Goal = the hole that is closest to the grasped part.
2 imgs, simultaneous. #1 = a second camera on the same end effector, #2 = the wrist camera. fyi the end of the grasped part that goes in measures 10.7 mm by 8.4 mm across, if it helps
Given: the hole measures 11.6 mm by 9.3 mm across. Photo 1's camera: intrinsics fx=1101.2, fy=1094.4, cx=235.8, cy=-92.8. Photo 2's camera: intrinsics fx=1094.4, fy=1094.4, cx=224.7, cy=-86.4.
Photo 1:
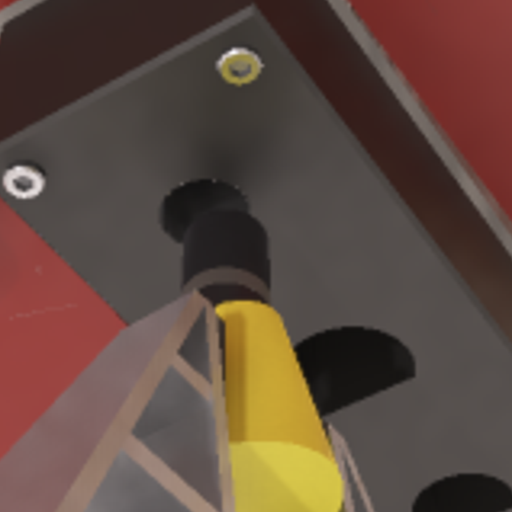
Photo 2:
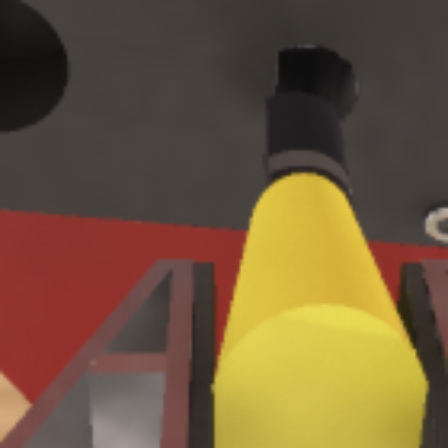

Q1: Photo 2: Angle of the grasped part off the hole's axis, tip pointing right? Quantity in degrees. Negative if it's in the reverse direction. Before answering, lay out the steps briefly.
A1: Tip at x=292, y=129
30 mm back along its center line: x=311, y=346
If it were straight, that would be at x=293, y=345
The difference has a component of 18.8 px right
At about 11.64 px/mm, that's 18.8 / 11.64 = 1.6 mm
Its tail end leans asin(1.6 / 30) = 3° that way, so its tip points left
Final answer: -3
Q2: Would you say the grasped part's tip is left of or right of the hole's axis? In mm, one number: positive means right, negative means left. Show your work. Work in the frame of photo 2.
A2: Tip at x=292, y=129, hole at x=306, y=89
Gap along the axis ≈ 4.6 mm
Pushed straight in, it lands at x=292, y=104
Its miss has a component of 14.3 px left
Scale that way ≈ 8.8 px/mm
Offset = 14.3 / 8.8 = 1.6 mm
Final answer: -1.6
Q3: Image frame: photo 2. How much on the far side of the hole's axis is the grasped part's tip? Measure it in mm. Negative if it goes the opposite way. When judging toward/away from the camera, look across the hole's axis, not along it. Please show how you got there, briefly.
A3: Photo 2: tip at x=292, y=129, hole at x=306, y=89
Photo 1: tip at x=226, y=240, hole at x=205, y=214
Let g be the gap along the axis, d the offset away from photo 2's camera, and s the offset to the right in photo 2
s ≈ -1.6 mm
In photo 2 it looks 4.3 mm out along the axis: 0.58 g + 0.81 d + 0.01 s = 4.3
In photo 1 it looks 3.2 mm out along the axis: 0.69 g - 0.45 d - 0.57 s = 3.2
Solving: g = 4.6 mm, d = 2.0 mm
Final answer: 2.0
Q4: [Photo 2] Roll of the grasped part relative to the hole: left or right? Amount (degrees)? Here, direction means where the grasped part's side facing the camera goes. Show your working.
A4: Across its tip, its midline runs from x=256, y=129 to x=328, y=129
Matched to the hole, that would run from x=256, y=127 to x=328, y=131
So it's rolled about 3° left
Final answer: 3 degrees left
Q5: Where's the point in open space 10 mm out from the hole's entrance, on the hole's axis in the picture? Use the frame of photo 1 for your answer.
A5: x=205, y=273
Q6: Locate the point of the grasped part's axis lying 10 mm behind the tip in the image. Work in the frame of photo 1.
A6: x=225, y=300
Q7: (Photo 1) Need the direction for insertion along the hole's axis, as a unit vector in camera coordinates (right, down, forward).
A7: [-0.03, -0.47, 0.88]
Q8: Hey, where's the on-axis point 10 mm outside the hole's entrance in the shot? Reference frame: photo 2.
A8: x=307, y=145
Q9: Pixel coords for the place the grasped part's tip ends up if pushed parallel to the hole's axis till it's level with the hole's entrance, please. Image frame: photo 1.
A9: x=225, y=214
